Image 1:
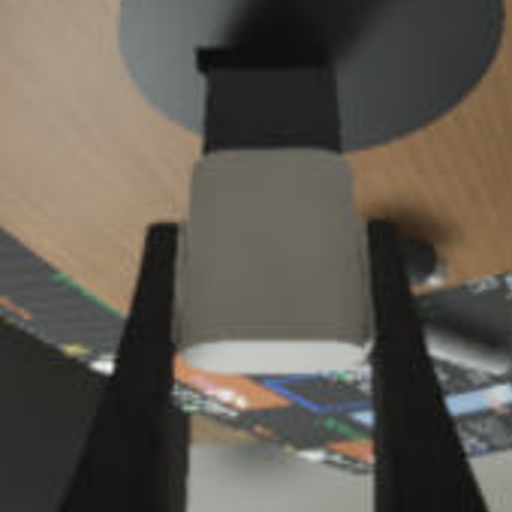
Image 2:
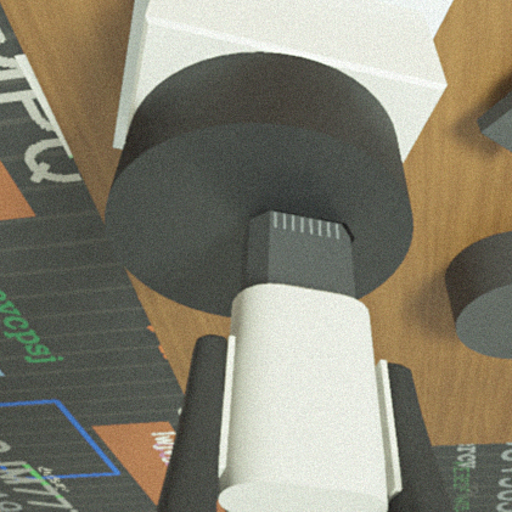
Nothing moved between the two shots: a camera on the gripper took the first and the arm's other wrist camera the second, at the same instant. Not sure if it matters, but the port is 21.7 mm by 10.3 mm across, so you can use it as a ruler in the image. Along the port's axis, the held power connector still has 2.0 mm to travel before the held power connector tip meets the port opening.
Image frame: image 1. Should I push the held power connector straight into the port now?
Not yet. Move the held power connector 1.7 mm to the left and 2.5 mm toward the viewer. Then guide it straight in.
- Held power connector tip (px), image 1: (271, 85)
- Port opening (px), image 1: (261, 66)
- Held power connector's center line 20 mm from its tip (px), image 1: (272, 187)
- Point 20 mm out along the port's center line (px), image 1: (260, 167)
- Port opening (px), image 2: (303, 231)
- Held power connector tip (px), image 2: (299, 231)
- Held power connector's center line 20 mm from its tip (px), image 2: (300, 323)
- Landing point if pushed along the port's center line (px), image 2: (299, 223)
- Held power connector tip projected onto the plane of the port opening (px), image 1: (271, 76)
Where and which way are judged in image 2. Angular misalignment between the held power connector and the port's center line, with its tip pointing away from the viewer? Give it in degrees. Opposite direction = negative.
0
